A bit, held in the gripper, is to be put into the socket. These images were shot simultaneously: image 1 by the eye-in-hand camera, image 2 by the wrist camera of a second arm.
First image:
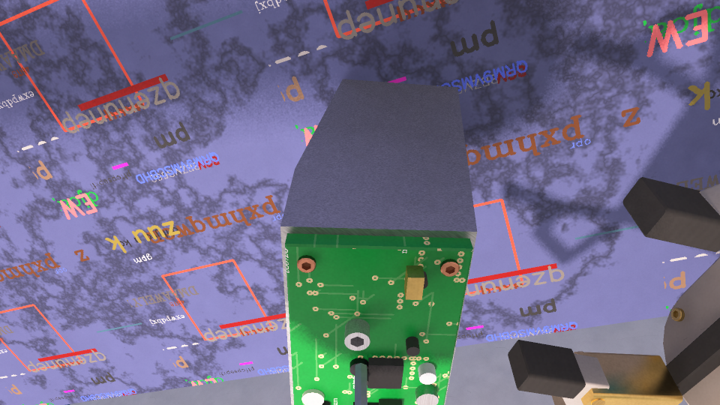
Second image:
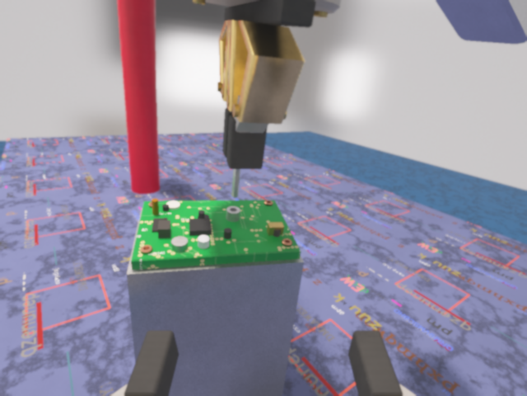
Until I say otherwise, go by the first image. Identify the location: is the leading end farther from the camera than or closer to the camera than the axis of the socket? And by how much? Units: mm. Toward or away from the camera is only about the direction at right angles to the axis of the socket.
Farther, 0.1 mm
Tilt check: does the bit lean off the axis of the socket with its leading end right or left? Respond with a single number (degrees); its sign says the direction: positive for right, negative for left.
0.0
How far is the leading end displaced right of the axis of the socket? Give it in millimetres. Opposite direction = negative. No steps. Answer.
+1.0
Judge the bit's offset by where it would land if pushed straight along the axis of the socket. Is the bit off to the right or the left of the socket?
It's off to the right.
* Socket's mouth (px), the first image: (357,341)
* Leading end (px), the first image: (360,366)
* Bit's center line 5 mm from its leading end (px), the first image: (360,383)
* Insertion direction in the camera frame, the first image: [0.00, -0.51, 0.86]
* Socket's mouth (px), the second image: (233,209)
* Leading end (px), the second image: (234,196)
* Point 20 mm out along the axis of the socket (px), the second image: (236,174)
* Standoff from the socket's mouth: 8.4 mm
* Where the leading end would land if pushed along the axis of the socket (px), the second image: (233,210)
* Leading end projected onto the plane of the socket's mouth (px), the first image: (360,342)
